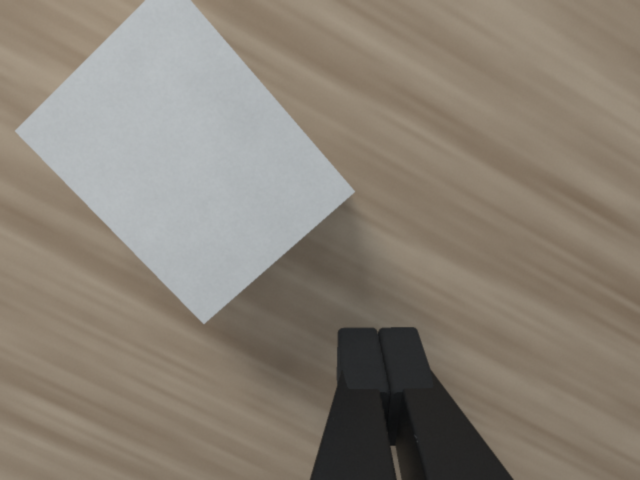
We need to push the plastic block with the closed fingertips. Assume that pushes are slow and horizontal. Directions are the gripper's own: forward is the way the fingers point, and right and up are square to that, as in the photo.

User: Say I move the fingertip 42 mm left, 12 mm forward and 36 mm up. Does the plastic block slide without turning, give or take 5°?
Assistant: No

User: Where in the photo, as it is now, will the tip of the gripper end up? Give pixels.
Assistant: [213, 214]
